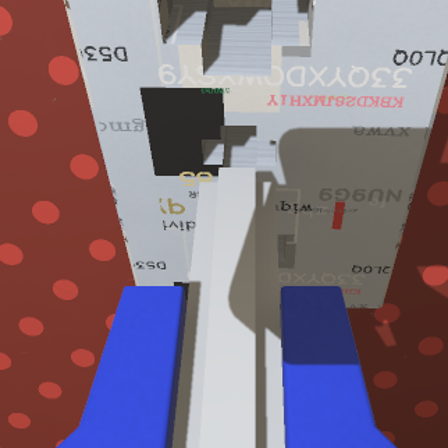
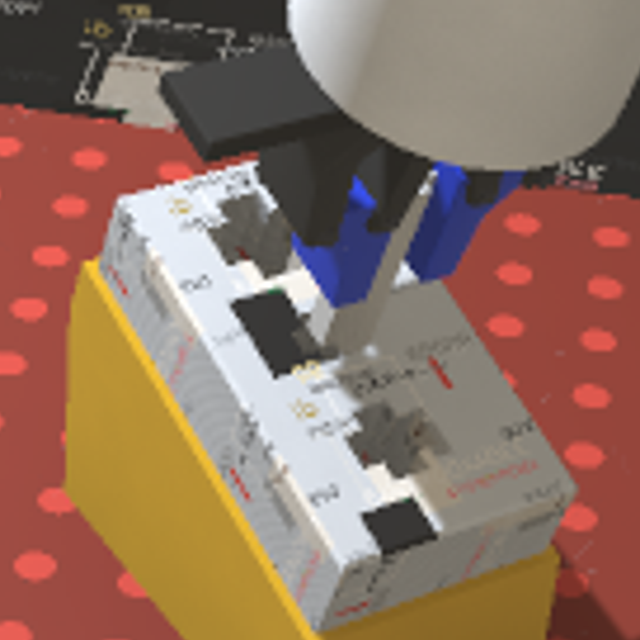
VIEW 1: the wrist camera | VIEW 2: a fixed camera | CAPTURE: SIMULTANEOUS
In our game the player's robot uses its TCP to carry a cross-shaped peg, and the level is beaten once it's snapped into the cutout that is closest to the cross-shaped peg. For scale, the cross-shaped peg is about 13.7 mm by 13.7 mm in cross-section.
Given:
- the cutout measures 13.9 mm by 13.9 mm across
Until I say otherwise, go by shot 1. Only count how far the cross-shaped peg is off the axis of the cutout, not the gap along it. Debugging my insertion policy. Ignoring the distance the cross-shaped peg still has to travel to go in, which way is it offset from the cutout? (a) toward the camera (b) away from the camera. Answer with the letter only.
b
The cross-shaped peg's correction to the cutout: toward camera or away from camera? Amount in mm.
Toward camera, 3.7 mm.
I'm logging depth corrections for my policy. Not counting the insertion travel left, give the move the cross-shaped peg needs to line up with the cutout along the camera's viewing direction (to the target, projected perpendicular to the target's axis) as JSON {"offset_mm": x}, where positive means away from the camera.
{"offset_mm": -3.7}
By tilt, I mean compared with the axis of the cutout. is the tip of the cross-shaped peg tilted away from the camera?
yes
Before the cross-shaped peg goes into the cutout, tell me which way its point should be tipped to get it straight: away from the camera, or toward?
Toward
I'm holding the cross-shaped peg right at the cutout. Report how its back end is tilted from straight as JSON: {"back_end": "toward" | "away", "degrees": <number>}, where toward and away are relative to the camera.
{"back_end": "toward", "degrees": 2}
